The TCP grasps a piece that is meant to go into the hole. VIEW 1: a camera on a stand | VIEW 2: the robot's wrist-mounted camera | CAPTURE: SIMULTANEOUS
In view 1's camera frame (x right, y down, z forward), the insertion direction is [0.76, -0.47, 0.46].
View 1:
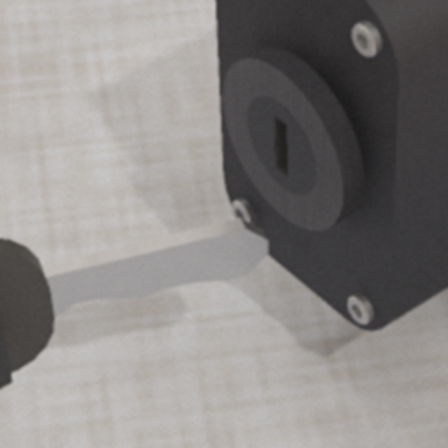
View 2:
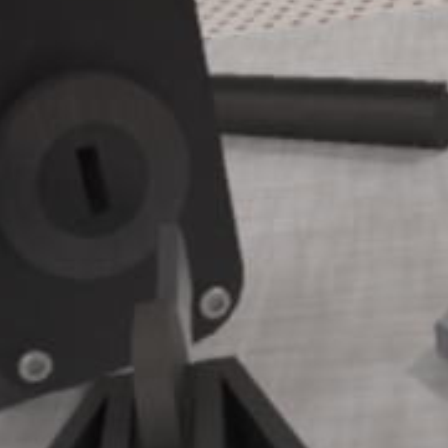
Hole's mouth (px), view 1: (281, 146)
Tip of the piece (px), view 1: (265, 242)
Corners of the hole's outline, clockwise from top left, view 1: (274, 115), (287, 125), (288, 176), (275, 166)
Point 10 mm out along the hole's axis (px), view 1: (224, 177)
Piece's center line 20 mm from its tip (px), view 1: (123, 276)
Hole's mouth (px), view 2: (93, 181)
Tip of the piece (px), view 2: (175, 247)
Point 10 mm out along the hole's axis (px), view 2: (118, 203)
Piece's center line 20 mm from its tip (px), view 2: (175, 323)
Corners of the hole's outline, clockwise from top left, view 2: (75, 149), (95, 143), (111, 211), (92, 218)
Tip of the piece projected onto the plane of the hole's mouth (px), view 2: (153, 227)
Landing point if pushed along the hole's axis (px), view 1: (311, 215)
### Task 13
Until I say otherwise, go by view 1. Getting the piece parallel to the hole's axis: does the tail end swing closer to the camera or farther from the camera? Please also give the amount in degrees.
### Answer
15° closer
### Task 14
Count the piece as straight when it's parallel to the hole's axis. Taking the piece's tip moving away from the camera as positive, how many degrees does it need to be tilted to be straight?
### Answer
15°
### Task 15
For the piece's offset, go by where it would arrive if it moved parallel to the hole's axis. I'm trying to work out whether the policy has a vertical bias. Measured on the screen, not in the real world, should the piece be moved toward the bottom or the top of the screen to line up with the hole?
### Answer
Top
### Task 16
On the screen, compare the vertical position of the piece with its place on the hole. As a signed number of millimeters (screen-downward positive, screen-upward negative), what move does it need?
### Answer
-10.3 mm
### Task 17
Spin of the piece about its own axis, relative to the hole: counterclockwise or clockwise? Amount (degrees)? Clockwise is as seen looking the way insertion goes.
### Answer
0°
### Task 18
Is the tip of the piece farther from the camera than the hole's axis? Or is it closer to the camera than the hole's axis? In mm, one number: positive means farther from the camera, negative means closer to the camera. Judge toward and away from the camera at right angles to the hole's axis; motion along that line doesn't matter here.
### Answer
2.3
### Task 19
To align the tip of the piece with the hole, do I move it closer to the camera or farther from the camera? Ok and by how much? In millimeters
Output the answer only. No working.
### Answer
2.3 mm closer
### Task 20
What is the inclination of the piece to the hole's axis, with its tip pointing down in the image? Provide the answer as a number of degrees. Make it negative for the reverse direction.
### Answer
15
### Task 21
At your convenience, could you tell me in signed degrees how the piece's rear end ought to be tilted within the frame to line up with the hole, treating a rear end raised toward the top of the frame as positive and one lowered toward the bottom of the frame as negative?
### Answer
-15°
